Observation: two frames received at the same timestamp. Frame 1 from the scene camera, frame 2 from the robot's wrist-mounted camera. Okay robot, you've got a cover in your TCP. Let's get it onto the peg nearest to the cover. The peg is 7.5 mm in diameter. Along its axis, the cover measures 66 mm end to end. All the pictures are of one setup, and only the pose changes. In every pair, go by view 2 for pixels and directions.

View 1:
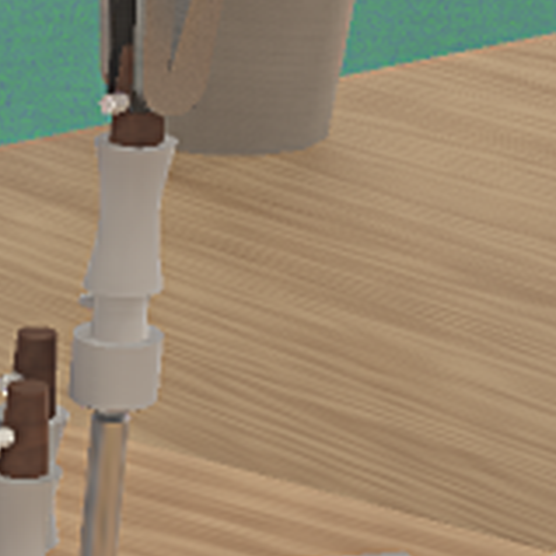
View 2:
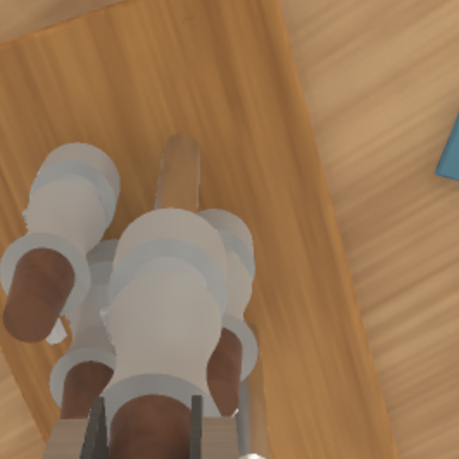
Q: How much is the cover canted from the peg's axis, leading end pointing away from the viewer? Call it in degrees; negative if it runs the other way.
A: 0

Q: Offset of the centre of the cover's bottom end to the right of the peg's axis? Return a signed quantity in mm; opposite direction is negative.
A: 0

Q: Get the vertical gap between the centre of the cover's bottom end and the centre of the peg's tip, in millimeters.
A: 3

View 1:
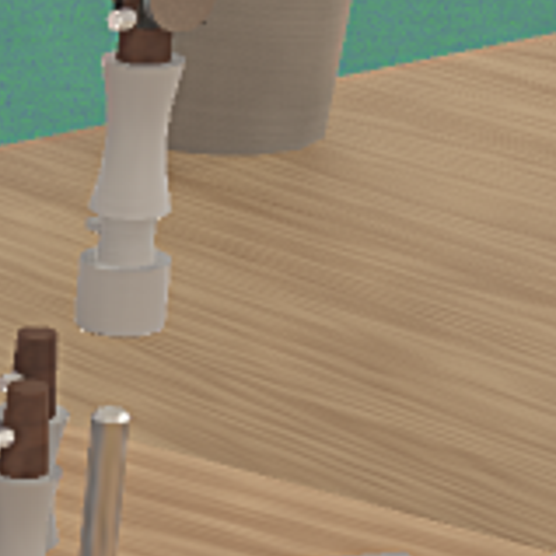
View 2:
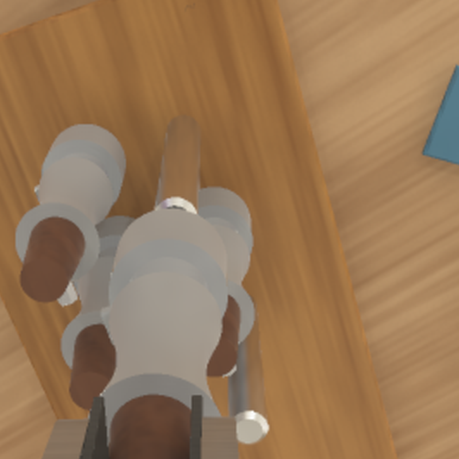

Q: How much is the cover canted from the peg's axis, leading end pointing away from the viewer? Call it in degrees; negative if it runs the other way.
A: 0

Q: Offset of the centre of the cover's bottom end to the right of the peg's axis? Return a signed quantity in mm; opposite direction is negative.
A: 0

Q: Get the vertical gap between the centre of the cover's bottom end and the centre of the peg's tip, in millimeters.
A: 17
